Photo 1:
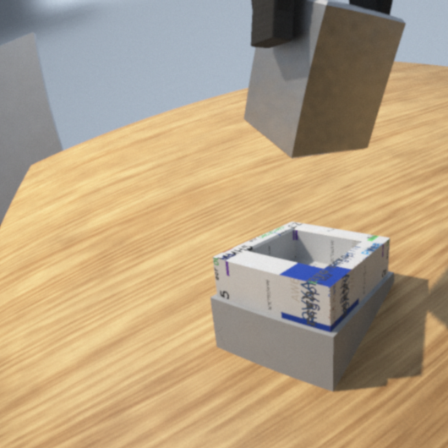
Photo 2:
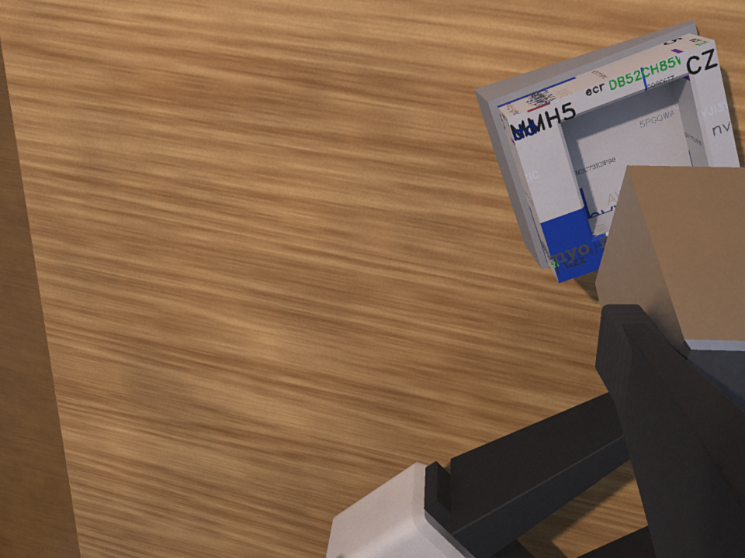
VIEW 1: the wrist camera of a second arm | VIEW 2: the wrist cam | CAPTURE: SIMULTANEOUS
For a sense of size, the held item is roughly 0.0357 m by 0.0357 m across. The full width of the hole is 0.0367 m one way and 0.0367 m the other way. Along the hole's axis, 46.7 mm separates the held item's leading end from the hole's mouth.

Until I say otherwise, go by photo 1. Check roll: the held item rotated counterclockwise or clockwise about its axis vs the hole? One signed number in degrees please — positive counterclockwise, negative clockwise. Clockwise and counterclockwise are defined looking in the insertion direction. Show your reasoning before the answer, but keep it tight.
Across its leading end, its midline runs from [267, 139] to [336, 132]
Matched to the hole, that would run from [278, 145] to [326, 126]
So it's rolled about 21° clockwise
So: -21

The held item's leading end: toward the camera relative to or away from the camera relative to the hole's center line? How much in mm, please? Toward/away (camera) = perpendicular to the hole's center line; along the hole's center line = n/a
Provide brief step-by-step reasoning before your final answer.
Photo 1: leading end at [304, 135], hole at [306, 244]
Photo 2: leading end at [686, 226], hole at [640, 160]
Let g be the gap along the axis, d the offset away from photo 1's camera, and s the offset to the right in photo 1
s ≈ -1.0 mm
In photo 1 it looks 42.3 mm out along the axis: 0.94 g + 0.33 d = 42.3
In photo 2 it looks 5.3 mm across the axis (down is positive): -1.0 d + 0.02 s = 5.3
Solving: g = 46.9 mm, d = -5.3 mm
So: toward, 5.3 mm

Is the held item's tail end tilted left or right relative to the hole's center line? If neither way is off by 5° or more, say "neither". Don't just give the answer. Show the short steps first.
Leading end at [304, 135]
50 mm back along its center line: [335, 8]
If it were straight, that would be at [309, 10]
The difference has a component of 23.8 px right
At about 2.72 px/mm, that's 23.8 / 2.72 = 8.8 mm
Its tail end leans asin(8.8 / 50) = 10° that way, so its leading end points left
So: right

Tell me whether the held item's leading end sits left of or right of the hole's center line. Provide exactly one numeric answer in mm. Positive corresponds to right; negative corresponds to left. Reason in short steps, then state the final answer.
Leading end at [304, 135], hole at [306, 244]
Gap along the axis ≈ 46.7 mm
Pushed straight in, it lands at [304, 248]
Its miss has a component of 2.3 px left
Scale that way ≈ 2.35 px/mm
Offset = 2.3 / 2.35 = 1.0 mm
So: -1.0

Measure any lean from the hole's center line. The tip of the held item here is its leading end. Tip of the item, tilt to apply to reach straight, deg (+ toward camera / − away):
19°
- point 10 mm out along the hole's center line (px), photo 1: [306, 222]
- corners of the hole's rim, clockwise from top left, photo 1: [246, 249], [294, 227], [362, 239], [322, 267]
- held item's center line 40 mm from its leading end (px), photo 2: [737, 359]
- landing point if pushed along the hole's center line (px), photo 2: [624, 172]

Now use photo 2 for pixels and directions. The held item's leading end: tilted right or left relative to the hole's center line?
right

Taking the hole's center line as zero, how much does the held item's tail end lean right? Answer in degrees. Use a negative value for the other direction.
-3

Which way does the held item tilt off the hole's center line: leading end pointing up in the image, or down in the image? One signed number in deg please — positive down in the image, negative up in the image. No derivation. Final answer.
-21

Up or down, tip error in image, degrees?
Up 21°
